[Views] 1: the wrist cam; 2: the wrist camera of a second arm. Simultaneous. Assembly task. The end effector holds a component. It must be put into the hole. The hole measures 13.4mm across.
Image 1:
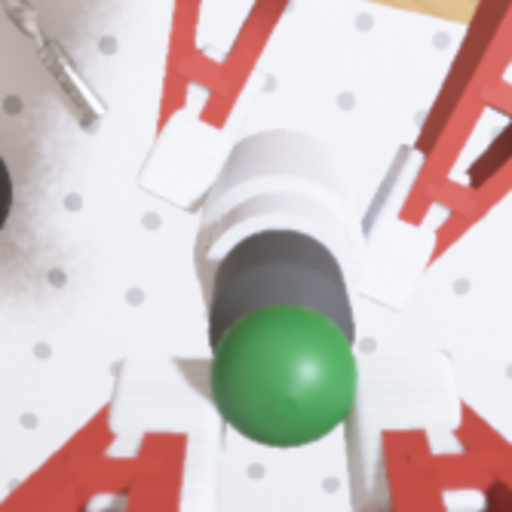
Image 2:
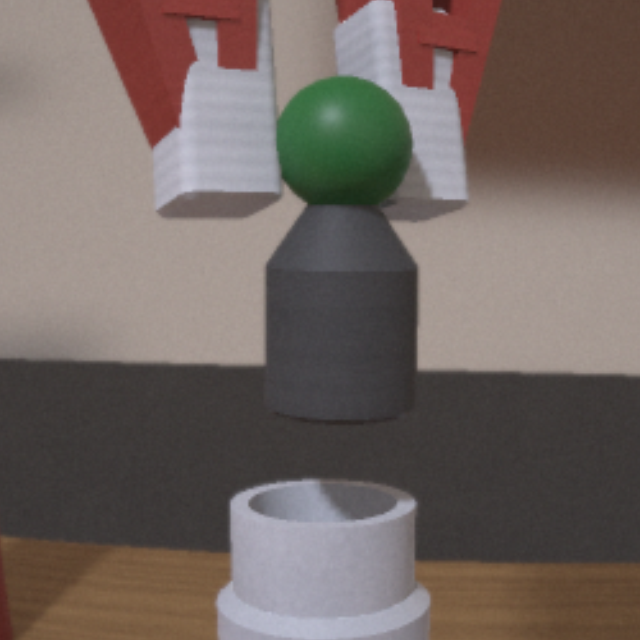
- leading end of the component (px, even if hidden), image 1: (279, 289)
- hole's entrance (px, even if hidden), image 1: (279, 287)
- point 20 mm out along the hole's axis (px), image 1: (280, 368)
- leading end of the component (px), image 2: (340, 408)
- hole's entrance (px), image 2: (322, 501)
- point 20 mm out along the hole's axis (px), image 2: (321, 277)
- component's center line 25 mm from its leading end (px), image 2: (343, 110)
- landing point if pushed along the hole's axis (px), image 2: (340, 510)
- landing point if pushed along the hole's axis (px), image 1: (279, 258)
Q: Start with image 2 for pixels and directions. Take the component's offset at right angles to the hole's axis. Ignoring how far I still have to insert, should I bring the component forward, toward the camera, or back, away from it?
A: I should bring it back.
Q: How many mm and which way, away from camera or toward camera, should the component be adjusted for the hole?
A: 2.9 mm away from the camera.
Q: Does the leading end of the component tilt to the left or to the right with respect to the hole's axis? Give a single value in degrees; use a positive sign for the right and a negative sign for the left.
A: -0.9
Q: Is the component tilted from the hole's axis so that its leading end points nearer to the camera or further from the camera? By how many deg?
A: further, 3.5°
